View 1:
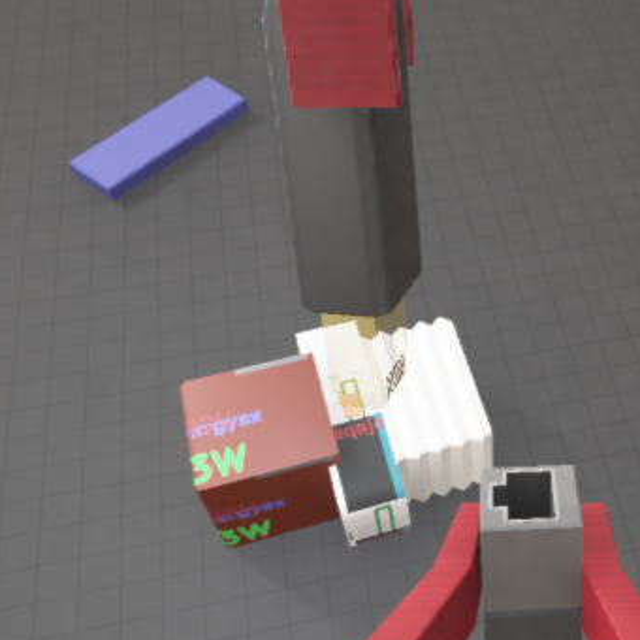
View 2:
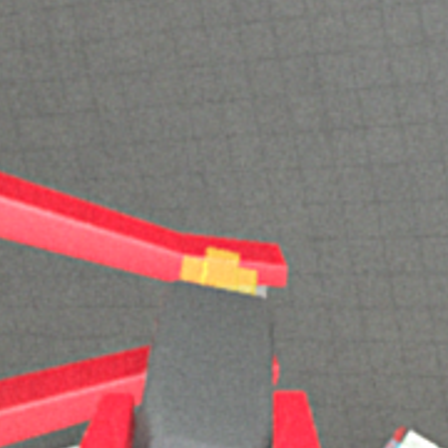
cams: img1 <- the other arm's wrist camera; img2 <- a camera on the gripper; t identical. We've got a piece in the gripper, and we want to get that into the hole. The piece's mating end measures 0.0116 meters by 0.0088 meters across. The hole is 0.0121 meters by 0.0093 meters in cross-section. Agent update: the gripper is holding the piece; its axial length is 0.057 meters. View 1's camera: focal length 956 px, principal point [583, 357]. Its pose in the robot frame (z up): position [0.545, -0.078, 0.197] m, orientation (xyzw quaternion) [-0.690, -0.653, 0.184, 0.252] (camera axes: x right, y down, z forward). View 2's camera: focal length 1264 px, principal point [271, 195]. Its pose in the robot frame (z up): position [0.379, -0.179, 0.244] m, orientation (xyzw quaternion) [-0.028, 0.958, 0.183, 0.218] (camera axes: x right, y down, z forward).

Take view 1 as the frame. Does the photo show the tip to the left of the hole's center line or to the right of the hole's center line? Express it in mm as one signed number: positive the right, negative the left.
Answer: -21.6

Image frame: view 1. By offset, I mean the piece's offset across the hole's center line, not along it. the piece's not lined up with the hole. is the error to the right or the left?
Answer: to the left

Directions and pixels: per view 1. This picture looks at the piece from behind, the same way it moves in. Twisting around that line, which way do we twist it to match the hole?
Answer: Counterclockwise.

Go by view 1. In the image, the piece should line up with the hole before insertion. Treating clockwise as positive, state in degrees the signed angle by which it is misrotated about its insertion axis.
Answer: +13°
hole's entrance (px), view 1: [529, 494]
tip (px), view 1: [374, 386]
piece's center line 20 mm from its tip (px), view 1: [361, 255]
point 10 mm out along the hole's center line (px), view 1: [528, 440]
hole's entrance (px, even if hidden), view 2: [223, 346]
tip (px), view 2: [216, 281]
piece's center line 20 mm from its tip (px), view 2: [211, 338]
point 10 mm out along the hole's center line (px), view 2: [221, 372]
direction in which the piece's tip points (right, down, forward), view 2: [-0.01, -0.34, 0.94]
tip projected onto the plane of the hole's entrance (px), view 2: [220, 234]
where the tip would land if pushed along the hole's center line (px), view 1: [387, 501]
